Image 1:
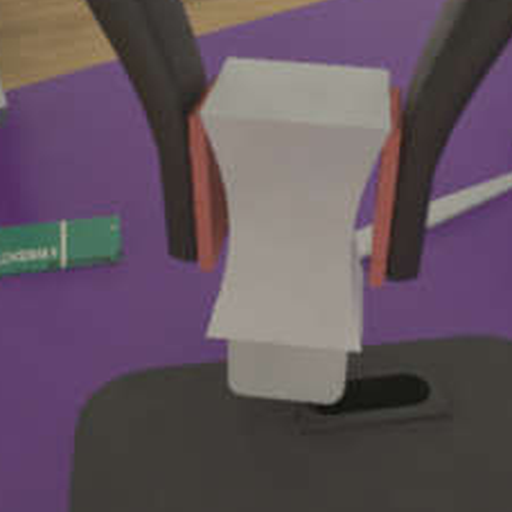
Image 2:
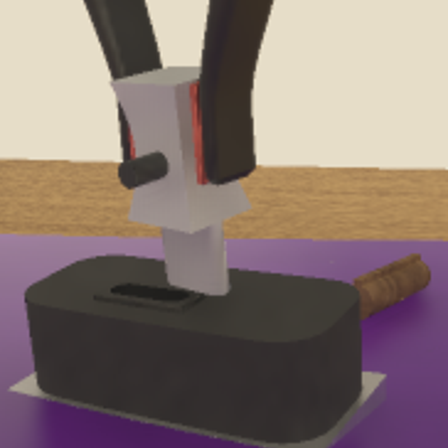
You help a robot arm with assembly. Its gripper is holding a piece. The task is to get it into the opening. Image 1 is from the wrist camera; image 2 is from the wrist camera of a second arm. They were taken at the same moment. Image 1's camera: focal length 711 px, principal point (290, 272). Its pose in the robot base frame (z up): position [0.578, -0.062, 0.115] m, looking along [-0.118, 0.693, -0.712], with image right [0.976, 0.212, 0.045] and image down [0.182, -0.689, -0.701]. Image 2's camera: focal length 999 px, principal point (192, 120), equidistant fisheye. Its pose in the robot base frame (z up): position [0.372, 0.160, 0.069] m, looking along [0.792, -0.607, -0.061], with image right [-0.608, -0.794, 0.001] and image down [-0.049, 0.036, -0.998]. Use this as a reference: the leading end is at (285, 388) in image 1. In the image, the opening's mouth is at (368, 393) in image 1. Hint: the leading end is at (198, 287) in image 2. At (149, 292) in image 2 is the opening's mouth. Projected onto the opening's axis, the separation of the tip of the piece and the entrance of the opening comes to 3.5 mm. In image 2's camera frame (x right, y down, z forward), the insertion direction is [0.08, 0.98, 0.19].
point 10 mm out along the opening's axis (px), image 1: (373, 353)
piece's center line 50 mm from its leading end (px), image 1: (300, 118)
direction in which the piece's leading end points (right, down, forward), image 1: [-0.05, 0.82, 0.58]
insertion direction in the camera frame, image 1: [-0.02, 0.80, 0.60]
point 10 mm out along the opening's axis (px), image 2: (145, 256)
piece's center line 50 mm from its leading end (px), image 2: (174, 91)
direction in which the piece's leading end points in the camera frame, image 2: [0.12, 0.97, 0.19]
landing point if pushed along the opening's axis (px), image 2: (199, 300)
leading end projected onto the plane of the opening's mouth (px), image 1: (284, 403)

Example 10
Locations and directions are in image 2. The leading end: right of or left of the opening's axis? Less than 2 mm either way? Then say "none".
right

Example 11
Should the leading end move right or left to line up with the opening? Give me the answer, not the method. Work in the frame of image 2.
left

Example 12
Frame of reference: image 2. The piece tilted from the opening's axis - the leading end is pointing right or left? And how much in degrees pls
right, 2°

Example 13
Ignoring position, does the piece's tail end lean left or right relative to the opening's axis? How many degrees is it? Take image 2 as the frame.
left, 2°

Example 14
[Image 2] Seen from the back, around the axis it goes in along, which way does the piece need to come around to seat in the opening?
Counterclockwise

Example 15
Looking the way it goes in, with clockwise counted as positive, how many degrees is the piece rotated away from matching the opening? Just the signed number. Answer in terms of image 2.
+15

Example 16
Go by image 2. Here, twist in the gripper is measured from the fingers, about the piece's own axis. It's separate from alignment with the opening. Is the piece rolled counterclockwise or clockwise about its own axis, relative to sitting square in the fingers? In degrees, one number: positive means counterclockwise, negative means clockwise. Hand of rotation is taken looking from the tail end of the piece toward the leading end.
2

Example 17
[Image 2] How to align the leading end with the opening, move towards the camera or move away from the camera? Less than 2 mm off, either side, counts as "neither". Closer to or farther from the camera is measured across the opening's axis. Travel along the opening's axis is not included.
away

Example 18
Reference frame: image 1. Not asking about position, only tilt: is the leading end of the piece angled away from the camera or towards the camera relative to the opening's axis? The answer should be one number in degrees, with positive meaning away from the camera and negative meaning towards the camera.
-2
